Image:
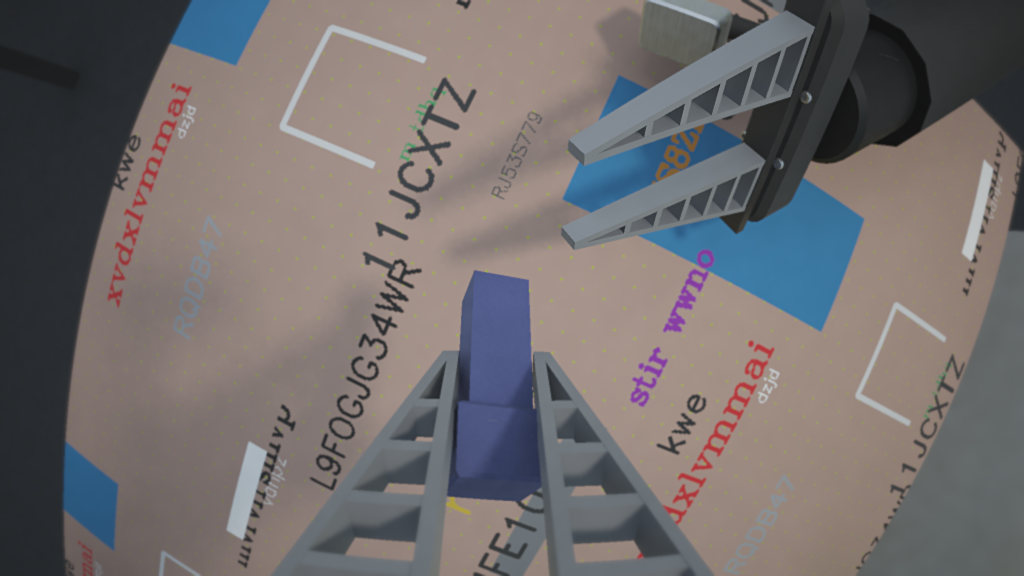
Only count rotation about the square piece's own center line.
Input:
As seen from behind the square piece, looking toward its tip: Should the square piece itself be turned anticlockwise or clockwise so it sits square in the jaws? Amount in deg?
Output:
15° anticlockwise

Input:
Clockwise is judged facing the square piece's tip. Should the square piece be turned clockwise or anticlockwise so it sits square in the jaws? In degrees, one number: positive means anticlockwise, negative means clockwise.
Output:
-15

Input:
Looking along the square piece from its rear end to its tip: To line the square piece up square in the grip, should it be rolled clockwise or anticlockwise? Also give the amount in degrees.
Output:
15° anticlockwise

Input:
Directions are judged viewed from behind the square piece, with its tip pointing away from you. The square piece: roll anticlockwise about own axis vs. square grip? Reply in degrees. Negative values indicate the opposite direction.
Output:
-15
